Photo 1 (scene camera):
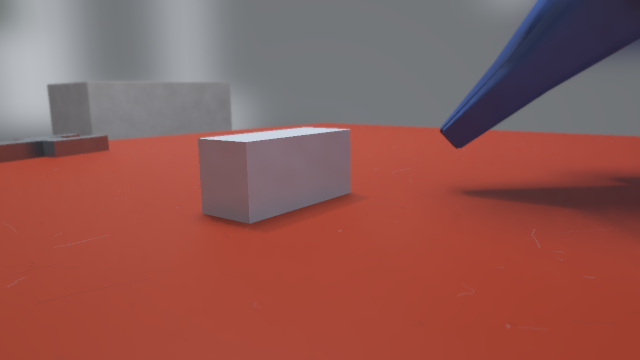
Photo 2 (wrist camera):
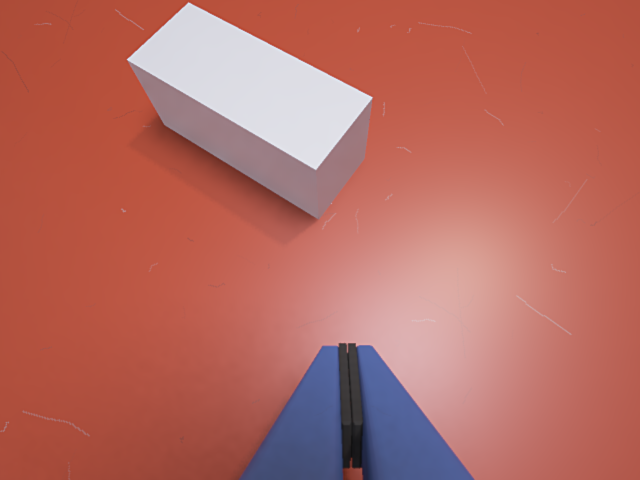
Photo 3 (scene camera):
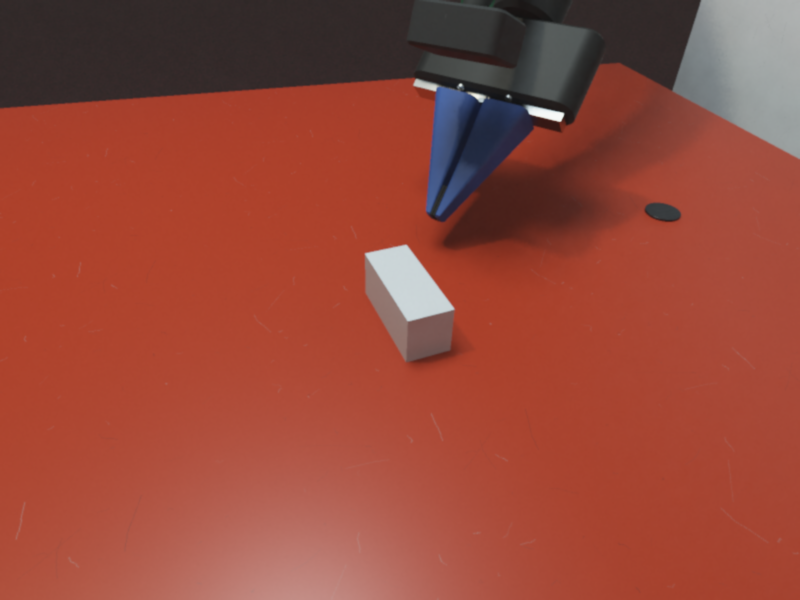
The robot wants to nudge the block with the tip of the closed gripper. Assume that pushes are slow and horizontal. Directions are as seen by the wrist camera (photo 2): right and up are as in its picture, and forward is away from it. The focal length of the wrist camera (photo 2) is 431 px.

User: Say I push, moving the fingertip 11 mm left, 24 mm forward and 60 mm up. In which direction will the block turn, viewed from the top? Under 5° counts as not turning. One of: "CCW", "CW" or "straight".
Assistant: CCW
